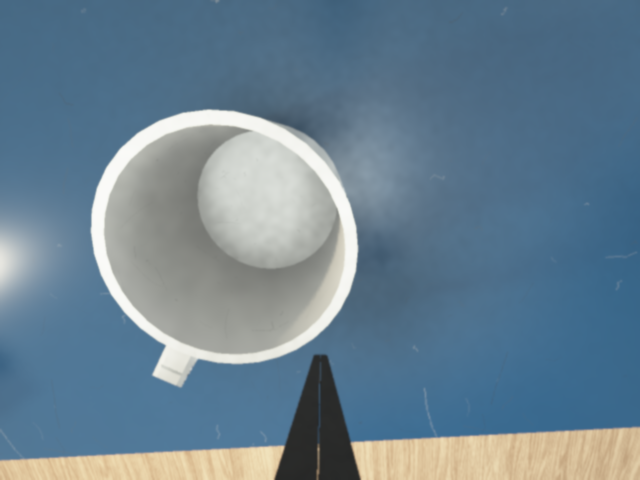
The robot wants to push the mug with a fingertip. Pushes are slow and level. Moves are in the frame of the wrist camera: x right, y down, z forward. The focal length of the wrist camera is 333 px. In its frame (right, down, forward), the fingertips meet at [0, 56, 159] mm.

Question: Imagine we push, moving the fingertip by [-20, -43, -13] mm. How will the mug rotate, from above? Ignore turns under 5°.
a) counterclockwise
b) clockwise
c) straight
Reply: c
